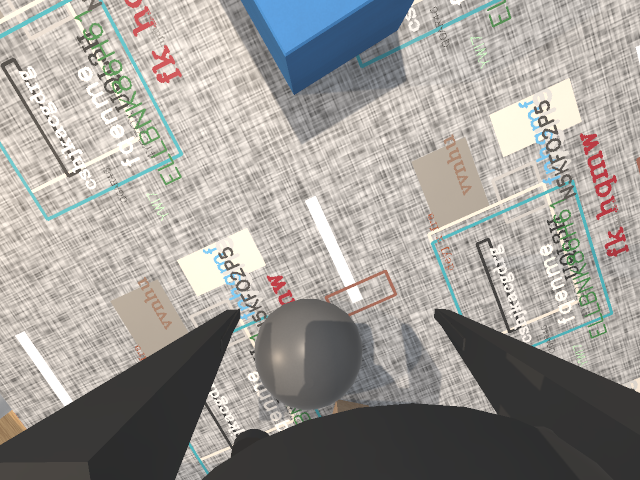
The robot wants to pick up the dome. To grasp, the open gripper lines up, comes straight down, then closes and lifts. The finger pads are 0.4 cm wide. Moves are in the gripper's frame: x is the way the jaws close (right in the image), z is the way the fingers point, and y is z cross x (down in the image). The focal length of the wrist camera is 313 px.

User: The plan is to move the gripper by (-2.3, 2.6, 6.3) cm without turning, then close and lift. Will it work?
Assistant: No.

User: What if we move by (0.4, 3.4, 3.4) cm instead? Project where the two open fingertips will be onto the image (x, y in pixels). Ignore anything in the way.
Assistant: (264, 346) and (412, 345)

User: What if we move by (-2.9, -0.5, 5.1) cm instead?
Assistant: (209, 267) and (350, 267)
